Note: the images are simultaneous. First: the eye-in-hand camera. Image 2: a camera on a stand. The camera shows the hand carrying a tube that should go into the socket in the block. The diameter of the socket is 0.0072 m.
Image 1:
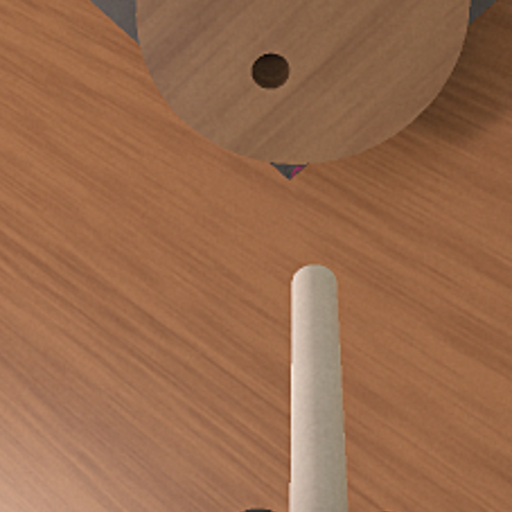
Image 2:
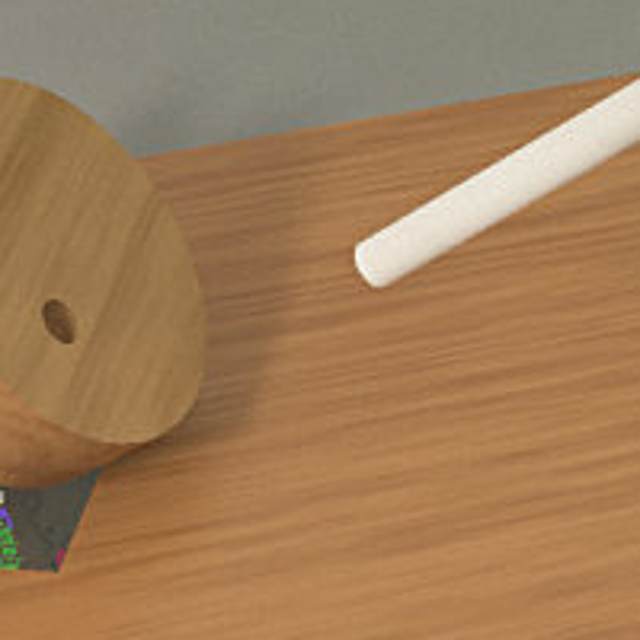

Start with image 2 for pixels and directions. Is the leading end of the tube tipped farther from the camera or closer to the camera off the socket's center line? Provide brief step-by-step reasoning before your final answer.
Leading end at (372, 264)
30 mm back along its center line: (536, 170)
If it were straight, that would be at (546, 173)
The difference has a component of 6.8 px closer to the camera
At about 3.24 px/mm, that's 6.8 / 3.24 = 2.1 mm
Its rear end leans asin(2.1 / 30) = 4° that way, so its leading end points farther from the camera
Answer: Farther
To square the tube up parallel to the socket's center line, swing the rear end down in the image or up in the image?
Down
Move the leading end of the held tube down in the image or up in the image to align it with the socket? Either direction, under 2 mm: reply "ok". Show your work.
Leading end at (372, 264), socket at (60, 321)
Gap along the axis ≈ 51.7 mm
Pushed straight in, it lands at (104, 406)
Its miss has a component of 95.5 px down in the image
Scale that way ≈ 6.78 px/mm
Offset = 95.5 / 6.78 = 14.1 mm
Answer: Up
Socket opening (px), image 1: (270, 71)
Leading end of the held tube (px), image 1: (314, 283)
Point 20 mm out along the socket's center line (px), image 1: (277, 117)
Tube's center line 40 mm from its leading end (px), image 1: (318, 453)
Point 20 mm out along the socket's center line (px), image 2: (159, 266)
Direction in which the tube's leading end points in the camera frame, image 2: [-0.76, 0.41, 0.50]
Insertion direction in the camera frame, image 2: [-0.81, 0.40, 0.44]
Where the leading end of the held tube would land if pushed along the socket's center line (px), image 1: (290, 136)
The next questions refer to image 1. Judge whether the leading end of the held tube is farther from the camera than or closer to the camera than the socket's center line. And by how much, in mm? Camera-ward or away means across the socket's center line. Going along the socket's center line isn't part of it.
Farther, 14.0 mm
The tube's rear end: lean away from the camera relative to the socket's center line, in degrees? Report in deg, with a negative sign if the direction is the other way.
-1
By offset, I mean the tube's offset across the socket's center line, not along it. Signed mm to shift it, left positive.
1.9 mm
